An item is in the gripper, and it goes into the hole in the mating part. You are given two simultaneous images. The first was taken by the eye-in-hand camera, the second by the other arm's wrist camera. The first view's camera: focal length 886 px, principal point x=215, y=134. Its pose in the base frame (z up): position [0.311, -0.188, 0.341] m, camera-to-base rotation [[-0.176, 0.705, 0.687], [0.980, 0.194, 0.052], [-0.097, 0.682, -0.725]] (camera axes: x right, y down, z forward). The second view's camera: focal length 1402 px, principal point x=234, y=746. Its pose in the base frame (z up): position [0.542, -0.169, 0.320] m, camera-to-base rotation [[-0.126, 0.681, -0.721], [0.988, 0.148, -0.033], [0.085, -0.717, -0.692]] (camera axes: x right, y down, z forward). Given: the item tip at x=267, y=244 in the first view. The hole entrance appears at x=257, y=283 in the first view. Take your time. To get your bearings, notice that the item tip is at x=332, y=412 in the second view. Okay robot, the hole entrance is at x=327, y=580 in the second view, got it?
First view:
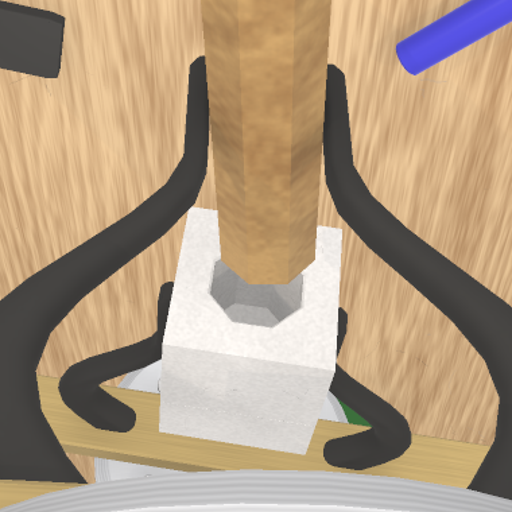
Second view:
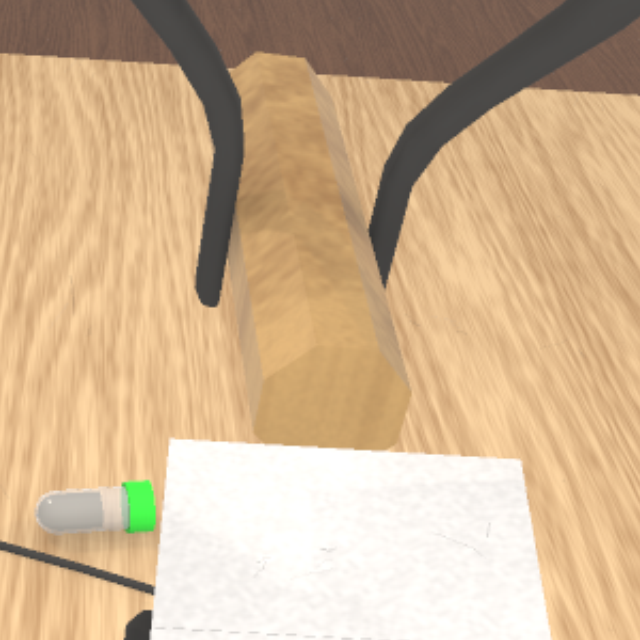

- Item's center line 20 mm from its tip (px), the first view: x=267, y=164
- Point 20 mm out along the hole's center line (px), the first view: x=269, y=217
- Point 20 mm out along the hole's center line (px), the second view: x=325, y=446
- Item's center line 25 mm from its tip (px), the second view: x=303, y=273
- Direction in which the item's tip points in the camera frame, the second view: [0.08, 0.76, -0.64]
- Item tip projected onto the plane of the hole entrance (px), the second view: x=335, y=541
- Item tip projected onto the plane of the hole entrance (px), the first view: x=255, y=306
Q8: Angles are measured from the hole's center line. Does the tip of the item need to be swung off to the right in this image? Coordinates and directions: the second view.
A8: No.
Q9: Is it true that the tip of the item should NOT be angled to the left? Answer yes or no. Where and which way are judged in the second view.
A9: no
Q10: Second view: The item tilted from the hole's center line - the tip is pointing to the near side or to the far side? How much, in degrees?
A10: Far side, 1°
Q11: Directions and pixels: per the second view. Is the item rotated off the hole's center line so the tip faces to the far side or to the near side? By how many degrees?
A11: Far side, 1°
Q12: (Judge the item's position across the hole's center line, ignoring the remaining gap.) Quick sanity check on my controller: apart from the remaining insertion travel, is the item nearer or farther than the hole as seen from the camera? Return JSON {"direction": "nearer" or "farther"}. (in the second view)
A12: {"direction": "nearer"}
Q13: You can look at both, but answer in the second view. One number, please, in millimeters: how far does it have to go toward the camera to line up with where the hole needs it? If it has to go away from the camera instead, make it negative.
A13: -5 mm
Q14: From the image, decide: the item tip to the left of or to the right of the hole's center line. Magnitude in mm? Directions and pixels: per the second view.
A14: Right, 1 mm
